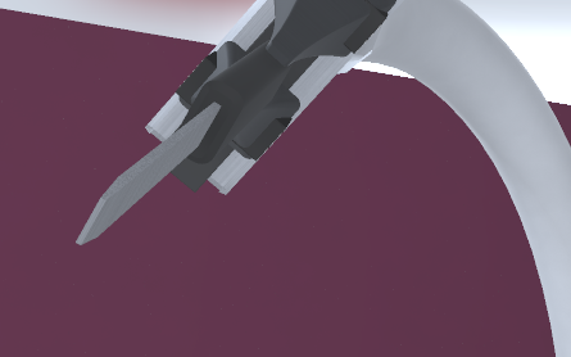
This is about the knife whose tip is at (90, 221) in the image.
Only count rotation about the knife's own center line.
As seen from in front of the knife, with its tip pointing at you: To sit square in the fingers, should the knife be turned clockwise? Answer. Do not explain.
Yes
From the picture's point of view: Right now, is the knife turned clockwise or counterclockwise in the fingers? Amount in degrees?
Counterclockwise, 10°
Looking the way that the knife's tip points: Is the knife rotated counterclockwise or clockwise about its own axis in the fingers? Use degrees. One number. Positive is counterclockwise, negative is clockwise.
-10
